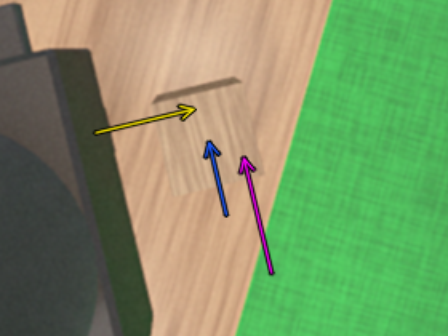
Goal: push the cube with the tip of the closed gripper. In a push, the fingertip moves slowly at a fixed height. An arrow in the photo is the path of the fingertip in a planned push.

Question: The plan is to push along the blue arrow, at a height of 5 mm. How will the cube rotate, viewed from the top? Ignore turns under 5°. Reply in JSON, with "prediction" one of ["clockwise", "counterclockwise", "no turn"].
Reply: {"prediction": "no turn"}
